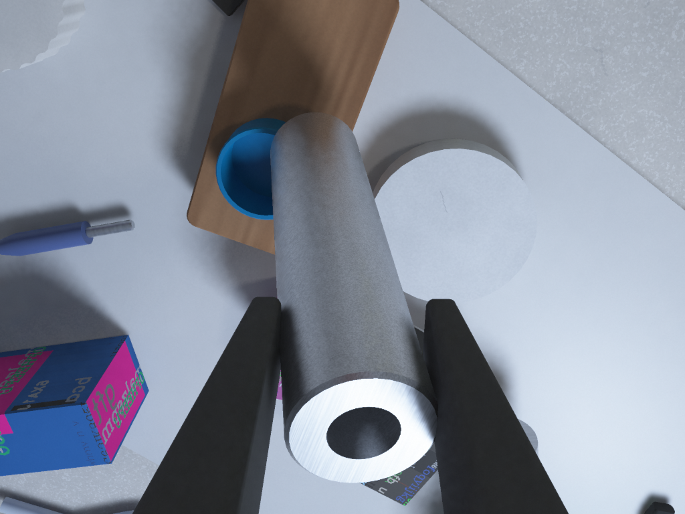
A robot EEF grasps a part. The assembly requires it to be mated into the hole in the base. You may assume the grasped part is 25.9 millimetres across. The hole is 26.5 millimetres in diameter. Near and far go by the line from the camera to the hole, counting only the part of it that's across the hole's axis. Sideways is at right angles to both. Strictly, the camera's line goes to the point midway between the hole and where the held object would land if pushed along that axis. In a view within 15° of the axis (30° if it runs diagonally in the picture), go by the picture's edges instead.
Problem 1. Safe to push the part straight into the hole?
No. Tilt the part's tail end 12 degrees to the left and 4 degrees nearer to the camera, pivoting on its tip. Move the part 11.7 mm to the left and 14.3 mm further from the camera. Then guide it straight in.
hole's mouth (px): (263, 175)
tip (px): (314, 154)
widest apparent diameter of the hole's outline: 87 px
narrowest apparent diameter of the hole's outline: 80 px
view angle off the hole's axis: 20 degrees
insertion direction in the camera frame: [0.05, -0.42, 0.90]
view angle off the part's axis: 25 degrees
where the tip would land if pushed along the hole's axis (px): (316, 149)
